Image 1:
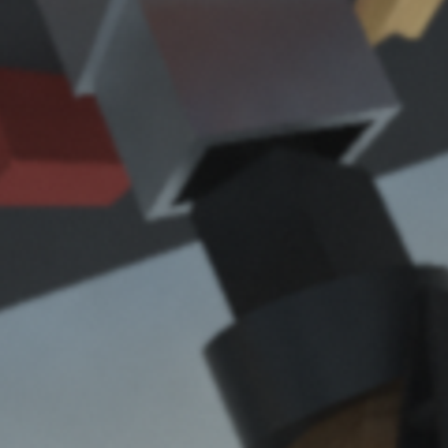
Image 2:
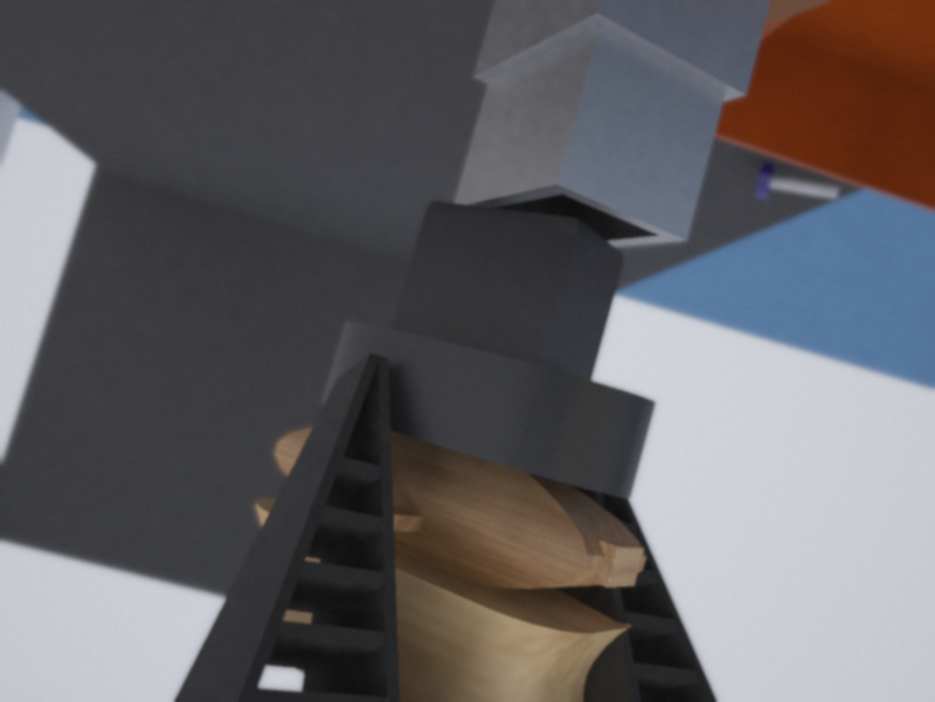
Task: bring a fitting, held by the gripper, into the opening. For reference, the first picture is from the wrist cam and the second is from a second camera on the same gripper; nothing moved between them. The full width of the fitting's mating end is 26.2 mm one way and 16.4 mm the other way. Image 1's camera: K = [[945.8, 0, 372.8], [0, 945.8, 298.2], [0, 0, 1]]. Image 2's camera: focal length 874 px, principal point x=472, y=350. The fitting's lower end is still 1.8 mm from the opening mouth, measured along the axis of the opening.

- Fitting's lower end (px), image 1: x=282, y=185
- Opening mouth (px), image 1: x=273, y=163
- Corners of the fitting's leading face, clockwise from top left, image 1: x=190, y=205, x=276, y=146, x=364, y=167, x=287, y=217
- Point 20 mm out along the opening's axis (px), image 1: x=329, y=291
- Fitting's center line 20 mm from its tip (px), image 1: x=338, y=309
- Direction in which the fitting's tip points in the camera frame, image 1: [-0.41, -0.89, 0.19]
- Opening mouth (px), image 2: x=561, y=222
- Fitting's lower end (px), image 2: x=527, y=226
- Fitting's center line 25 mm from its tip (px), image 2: x=482, y=386
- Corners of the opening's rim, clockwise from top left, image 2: x=474, y=211, x=562, y=193, x=660, y=235, x=560, y=245
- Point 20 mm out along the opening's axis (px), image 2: x=526, y=350
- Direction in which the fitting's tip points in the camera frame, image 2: [0.27, -0.96, 0.06]
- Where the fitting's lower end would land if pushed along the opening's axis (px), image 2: x=530, y=214
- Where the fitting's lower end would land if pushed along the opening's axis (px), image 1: x=277, y=174

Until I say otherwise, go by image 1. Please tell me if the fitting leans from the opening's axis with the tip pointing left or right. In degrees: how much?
Left, 1 degree

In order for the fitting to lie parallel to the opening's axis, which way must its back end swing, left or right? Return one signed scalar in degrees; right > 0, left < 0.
-1

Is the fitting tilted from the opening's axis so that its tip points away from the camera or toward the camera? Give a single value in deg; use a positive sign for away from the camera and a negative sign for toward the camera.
0

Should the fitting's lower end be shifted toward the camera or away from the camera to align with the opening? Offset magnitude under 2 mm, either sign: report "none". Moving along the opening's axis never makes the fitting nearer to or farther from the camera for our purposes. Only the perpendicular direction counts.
Toward

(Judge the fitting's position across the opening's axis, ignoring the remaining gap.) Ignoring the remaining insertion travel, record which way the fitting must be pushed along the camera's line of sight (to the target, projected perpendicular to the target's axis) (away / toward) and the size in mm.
Toward, 4.8 mm

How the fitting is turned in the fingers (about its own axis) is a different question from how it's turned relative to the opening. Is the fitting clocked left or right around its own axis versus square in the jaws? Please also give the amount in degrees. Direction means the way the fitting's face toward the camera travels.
Right, 26 degrees

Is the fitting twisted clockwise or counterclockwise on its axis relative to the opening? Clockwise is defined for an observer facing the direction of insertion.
Clockwise

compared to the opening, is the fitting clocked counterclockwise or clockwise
clockwise

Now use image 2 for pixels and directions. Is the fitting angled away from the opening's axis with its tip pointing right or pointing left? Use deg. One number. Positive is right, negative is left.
0
